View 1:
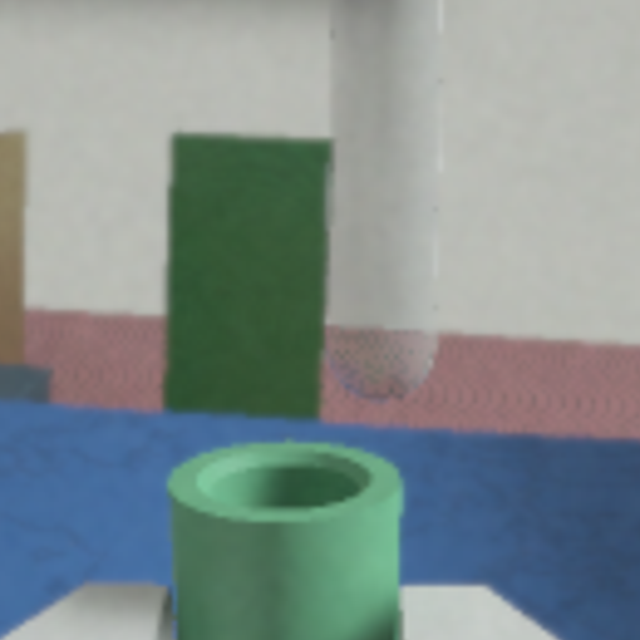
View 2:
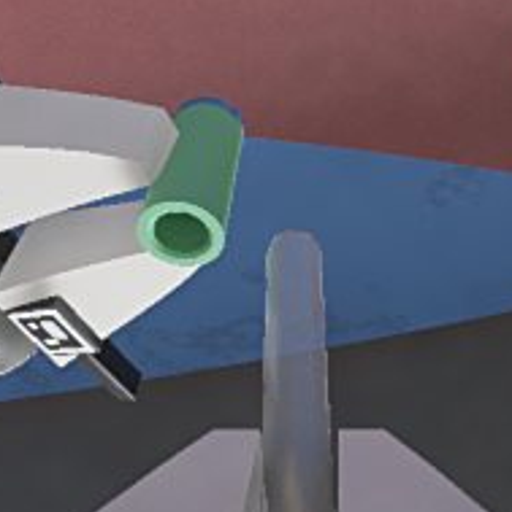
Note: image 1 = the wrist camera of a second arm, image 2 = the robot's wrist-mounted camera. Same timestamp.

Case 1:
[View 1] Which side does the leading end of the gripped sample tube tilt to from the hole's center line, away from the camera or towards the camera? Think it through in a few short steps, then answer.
If it were straight, the gripped sample tube would be seen about 74° from end-on
It's seen about 76° from end-on
Its back end leans 76 - 74 = 2° away from the camera, so its leading end points towards the camera
Final answer: Towards

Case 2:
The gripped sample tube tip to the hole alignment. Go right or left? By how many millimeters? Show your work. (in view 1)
Leading end at (379, 398), hole at (284, 478)
Gap along the axis ≈ 0.2 mm
Pushed straight in, it lands at (379, 400)
Its miss has a component of 94.8 px right
Scale that way ≈ 14.6 px/mm
Offset = 94.8 / 14.6 = 6.5 mm
Final answer: Left, 6.5 mm

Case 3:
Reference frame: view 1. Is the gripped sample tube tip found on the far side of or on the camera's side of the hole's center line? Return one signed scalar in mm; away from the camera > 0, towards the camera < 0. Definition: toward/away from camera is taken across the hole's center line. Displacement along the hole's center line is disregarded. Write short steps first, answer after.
View 1: leading end at (379, 398), hole at (284, 478)
View 2: leading end at (293, 238), hole at (179, 235)
Let g be the gap along the axis, d the offset away from view 1's camera, and s the offset to the right in view 1
s ≈ 6.5 mm
In view 1 it looks 5.9 mm out along the axis: 0.94 g + 0.34 d - 0.02 s = 5.9
In view 2 it looks 17.3 mm across the axis (right is positive): 0.78 d + 0.62 s = 17.3
Solving: g = 0.3 mm, d = 17.0 mm
Final answer: +17.0

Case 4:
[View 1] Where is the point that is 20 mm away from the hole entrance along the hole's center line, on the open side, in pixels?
(279, 148)

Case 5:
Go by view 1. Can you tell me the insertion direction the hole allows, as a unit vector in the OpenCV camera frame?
[0.00, 0.97, 0.23]

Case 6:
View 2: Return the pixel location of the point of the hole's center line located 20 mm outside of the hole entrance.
(157, 335)

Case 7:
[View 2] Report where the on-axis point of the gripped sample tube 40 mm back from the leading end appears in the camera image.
(297, 477)

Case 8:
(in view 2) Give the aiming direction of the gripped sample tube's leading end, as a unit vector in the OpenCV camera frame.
[-0.04, -0.73, 0.68]

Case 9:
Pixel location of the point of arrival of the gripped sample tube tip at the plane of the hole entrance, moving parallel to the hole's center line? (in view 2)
(294, 237)
